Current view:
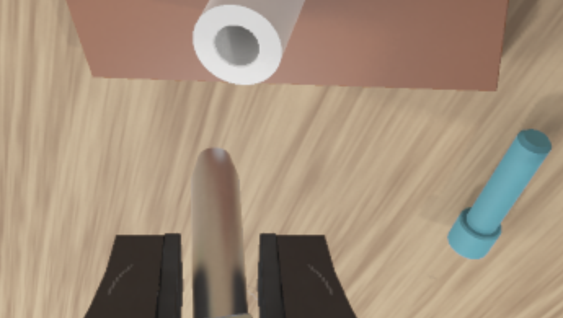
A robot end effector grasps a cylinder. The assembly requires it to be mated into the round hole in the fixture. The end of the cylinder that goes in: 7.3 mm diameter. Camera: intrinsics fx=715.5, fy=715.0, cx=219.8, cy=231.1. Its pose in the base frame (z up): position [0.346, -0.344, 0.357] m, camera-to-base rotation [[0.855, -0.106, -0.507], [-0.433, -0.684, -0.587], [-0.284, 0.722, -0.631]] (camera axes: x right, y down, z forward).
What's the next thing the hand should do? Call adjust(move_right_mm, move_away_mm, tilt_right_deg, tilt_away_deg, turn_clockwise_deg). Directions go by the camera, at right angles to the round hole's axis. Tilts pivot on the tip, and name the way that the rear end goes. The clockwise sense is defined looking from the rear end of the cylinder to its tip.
adjust(-4.2, -5.3, -19, 2, 0)
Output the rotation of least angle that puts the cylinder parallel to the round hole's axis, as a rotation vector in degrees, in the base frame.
[-12, -14, 0]
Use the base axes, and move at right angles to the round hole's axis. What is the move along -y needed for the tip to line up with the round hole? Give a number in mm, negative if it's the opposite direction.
-7
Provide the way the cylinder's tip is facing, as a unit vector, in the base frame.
[-0.25, 0.21, -0.95]
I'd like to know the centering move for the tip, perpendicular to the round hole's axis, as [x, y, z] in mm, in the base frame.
[0.8, 6.7, 0.0]
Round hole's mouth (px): [236, 46]
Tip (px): [214, 158]
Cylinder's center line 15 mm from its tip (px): [217, 237]
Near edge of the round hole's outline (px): [244, 28]
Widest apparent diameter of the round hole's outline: 47 px
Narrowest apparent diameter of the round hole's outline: 38 px
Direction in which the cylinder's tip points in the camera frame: [-0.03, -0.80, 0.60]
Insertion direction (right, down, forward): [0.28, -0.72, 0.63]
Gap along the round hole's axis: 20 mm
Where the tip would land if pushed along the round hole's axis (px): [248, 80]
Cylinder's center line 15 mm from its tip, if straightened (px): [183, 229]
